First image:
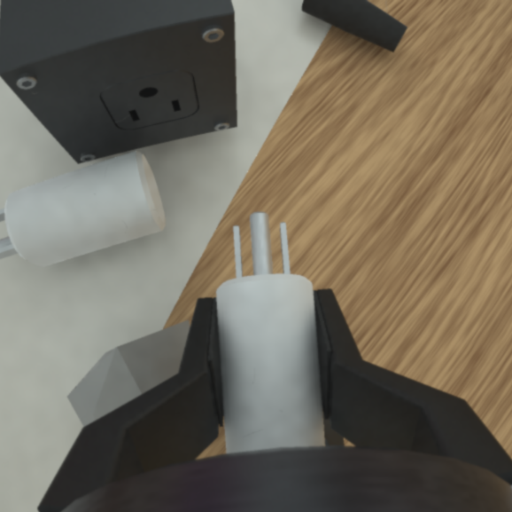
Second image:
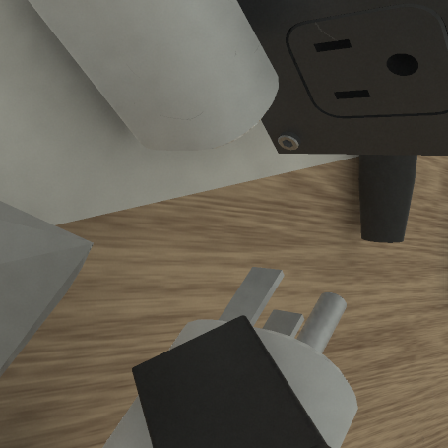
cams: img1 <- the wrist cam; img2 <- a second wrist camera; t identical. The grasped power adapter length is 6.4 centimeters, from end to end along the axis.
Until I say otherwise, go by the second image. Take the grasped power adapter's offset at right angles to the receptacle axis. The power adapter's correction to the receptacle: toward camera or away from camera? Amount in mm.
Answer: Toward camera, 20 mm.

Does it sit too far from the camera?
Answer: Yes.

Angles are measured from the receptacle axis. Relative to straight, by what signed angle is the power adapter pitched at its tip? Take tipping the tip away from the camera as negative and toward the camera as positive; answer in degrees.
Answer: -9°

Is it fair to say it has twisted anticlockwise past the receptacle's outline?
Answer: Yes

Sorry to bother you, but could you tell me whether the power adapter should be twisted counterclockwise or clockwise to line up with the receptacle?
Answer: Clockwise

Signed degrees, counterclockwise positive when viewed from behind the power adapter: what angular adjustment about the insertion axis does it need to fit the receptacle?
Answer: -2

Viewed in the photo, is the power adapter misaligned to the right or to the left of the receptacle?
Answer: Right

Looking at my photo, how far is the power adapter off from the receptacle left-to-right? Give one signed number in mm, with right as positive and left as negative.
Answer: +9 mm
